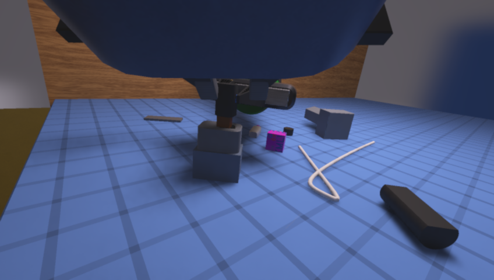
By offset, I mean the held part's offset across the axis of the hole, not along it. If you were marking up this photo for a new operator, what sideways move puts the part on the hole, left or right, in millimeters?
Right, 4 mm

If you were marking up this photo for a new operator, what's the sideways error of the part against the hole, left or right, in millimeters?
Left, 4 mm

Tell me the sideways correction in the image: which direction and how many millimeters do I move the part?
Right, 4 mm
